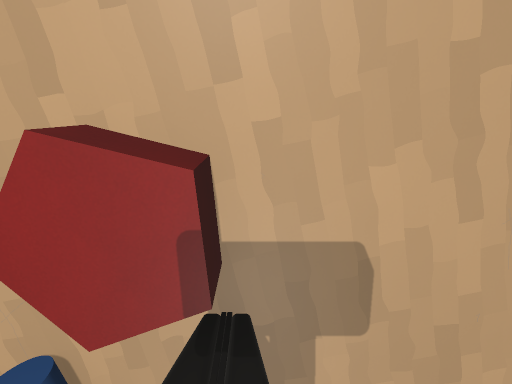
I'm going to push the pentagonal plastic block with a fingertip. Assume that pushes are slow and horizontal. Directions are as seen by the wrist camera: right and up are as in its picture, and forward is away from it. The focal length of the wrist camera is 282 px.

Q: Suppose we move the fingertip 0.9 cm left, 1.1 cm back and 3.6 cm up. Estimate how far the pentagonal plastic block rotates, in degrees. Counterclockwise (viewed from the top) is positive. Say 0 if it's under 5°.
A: 29

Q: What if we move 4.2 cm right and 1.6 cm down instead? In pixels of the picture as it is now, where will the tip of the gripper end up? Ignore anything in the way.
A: (346, 373)
